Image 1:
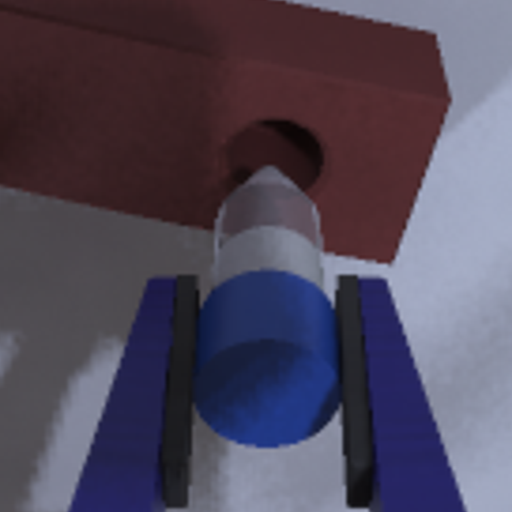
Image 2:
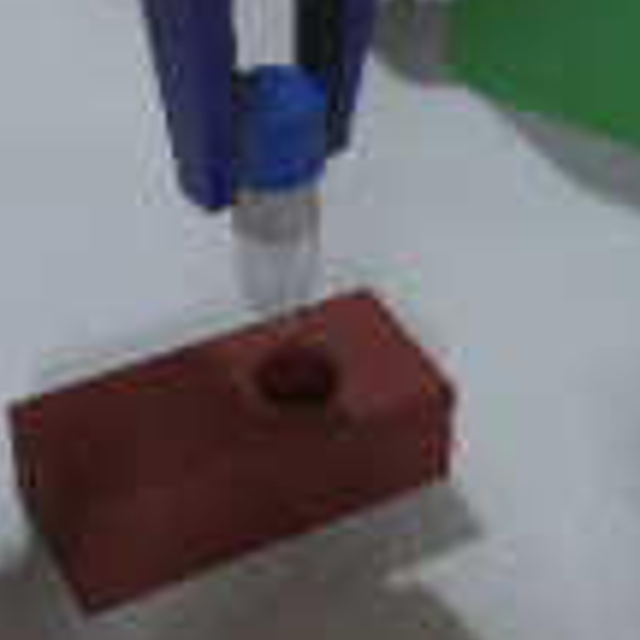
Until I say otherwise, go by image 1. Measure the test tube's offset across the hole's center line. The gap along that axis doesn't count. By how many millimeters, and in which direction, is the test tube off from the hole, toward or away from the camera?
3.2 mm toward the camera

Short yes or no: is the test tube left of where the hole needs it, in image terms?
Yes

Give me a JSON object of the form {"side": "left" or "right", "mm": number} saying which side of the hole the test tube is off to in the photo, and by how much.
{"side": "left", "mm": 0.8}

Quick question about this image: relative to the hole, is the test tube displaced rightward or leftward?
It's displaced leftward.

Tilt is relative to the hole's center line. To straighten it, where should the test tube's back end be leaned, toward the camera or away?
It should be leaned away from the camera.
